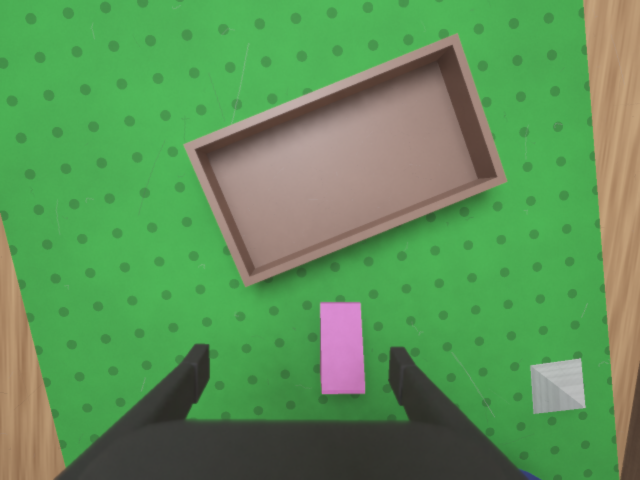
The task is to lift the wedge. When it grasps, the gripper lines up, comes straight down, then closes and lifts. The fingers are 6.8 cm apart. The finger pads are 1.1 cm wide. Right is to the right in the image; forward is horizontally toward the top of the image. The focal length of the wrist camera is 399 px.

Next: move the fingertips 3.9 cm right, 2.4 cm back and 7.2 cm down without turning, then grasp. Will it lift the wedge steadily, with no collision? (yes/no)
yes
